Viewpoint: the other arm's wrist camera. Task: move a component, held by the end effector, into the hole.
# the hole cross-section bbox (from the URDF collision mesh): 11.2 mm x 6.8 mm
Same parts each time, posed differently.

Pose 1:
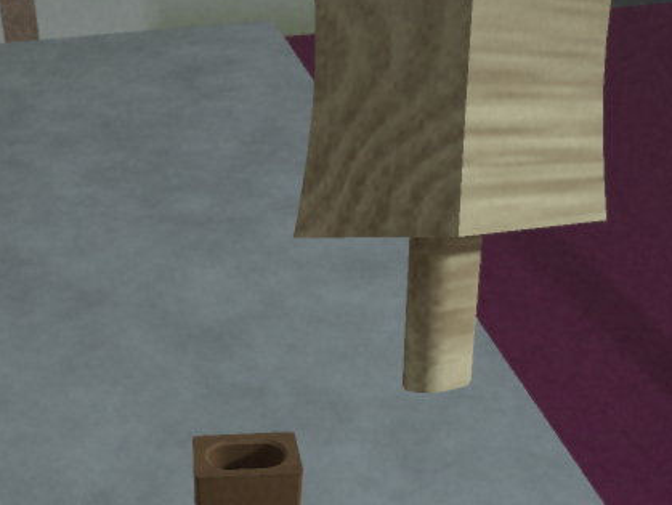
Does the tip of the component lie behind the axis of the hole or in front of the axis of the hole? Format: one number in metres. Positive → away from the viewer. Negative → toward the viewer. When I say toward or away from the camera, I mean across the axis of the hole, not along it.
+0.008

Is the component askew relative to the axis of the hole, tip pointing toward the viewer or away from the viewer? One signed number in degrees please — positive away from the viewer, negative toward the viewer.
-17
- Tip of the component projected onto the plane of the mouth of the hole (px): (427, 437)
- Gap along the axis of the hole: 0.008 m

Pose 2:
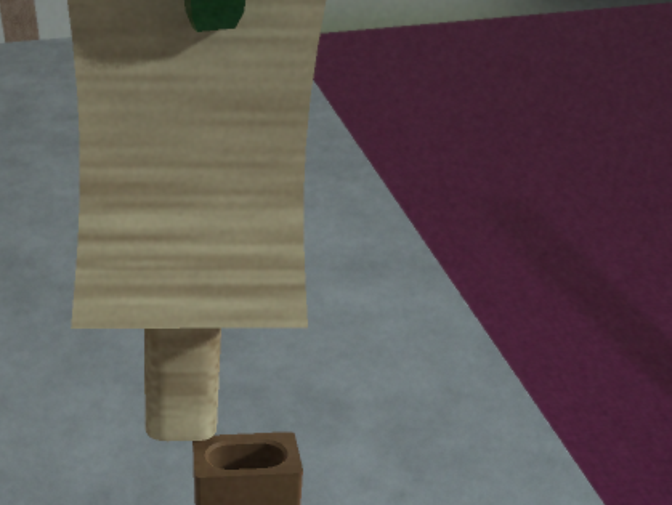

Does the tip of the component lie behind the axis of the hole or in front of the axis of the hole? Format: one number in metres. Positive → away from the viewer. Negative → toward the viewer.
+0.005

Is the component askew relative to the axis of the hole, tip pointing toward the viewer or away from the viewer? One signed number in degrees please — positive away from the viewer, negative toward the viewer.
-6
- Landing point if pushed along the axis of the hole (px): (180, 435)
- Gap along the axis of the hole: 0.001 m

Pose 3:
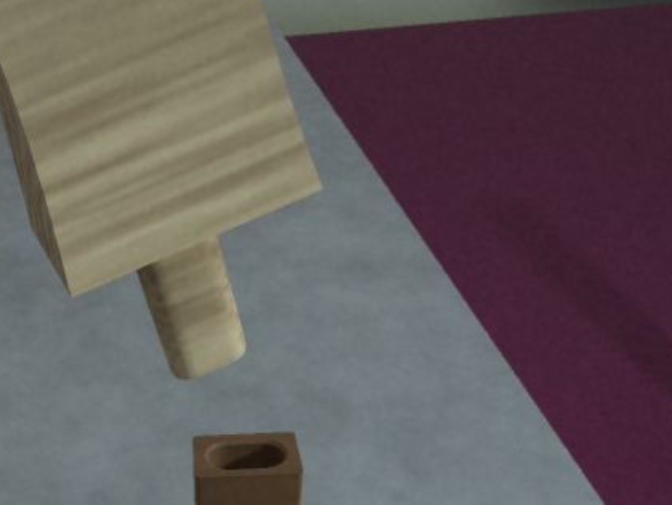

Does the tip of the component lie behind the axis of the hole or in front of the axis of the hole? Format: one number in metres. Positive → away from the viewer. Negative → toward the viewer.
0.000

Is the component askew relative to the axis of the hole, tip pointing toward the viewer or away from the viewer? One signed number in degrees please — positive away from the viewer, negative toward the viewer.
+2
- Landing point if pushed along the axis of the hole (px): (210, 455)
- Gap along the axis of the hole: 0.015 m

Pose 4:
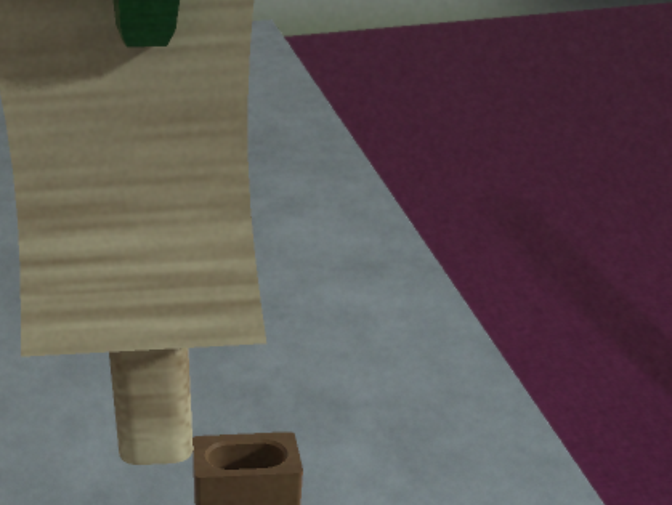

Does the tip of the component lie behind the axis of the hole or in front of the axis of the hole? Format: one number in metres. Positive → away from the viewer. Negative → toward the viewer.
0.000

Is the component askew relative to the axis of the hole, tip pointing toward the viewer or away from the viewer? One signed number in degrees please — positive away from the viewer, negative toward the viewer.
-7
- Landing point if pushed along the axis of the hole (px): (156, 457)
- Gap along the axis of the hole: 0.001 m

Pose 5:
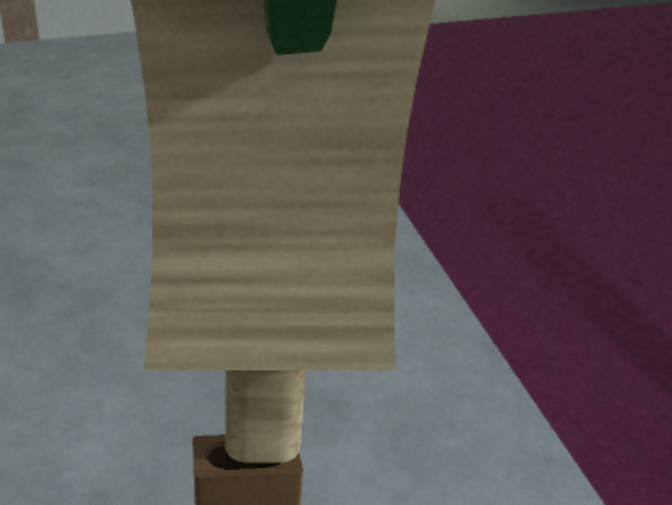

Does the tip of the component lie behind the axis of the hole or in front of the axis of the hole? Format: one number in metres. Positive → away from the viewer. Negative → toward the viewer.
0.000

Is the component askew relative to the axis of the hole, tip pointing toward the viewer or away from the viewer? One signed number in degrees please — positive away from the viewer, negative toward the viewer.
+1
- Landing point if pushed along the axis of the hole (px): (262, 453)
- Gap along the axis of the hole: 0.000 m
